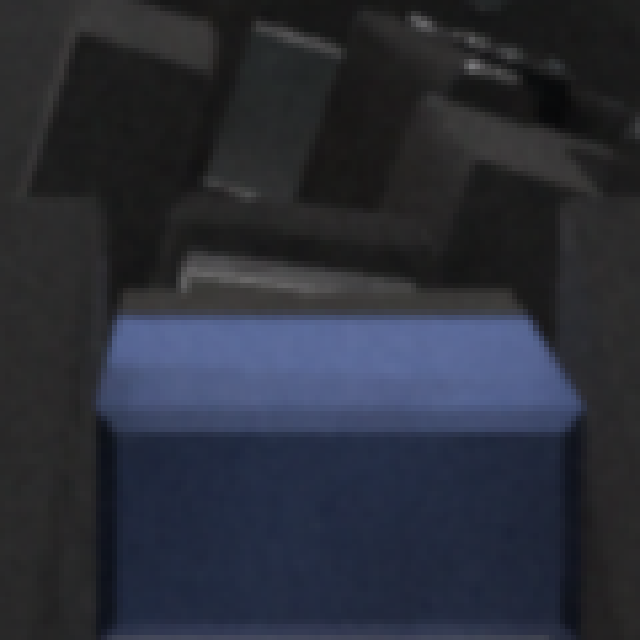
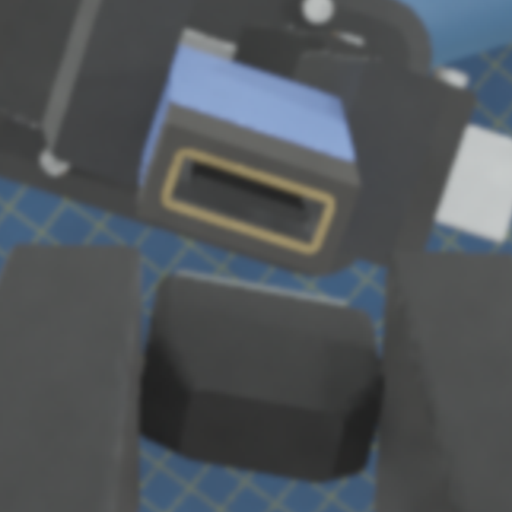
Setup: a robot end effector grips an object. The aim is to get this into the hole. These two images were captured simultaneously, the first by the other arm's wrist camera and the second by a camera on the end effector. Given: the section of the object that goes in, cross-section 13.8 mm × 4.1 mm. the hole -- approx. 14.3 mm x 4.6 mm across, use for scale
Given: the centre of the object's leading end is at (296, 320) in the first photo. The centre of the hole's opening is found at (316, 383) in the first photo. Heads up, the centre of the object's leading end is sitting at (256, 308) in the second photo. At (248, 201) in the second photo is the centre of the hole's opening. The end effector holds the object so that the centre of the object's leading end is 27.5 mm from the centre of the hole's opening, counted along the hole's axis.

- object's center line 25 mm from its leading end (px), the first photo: (294, 260)
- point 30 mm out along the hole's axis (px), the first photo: (304, 302)
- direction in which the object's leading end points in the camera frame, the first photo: [-0.01, 0.16, -0.99]
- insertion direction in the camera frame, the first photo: [0.00, 0.15, -0.99]
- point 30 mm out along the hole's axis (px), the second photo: (254, 308)
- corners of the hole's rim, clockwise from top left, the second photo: (183, 155), (328, 202), (311, 246), (168, 199)
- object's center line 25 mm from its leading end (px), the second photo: (260, 423)
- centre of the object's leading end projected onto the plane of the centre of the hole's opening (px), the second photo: (250, 209)
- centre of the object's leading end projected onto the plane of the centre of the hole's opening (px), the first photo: (307, 397)

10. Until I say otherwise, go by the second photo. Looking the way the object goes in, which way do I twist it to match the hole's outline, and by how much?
Clockwise, 8°

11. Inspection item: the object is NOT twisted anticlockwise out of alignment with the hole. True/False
False

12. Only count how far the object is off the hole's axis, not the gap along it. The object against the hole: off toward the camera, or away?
away

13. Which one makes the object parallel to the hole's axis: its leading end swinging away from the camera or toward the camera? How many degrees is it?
toward, 1°

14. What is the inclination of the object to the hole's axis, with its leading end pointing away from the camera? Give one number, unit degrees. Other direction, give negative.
+1

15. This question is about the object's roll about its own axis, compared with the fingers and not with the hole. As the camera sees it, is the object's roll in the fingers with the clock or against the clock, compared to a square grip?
with the clock

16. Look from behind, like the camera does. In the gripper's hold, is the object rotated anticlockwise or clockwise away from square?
It's rotated clockwise by 10 degrees.

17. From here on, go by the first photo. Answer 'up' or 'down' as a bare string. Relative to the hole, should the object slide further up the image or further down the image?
up
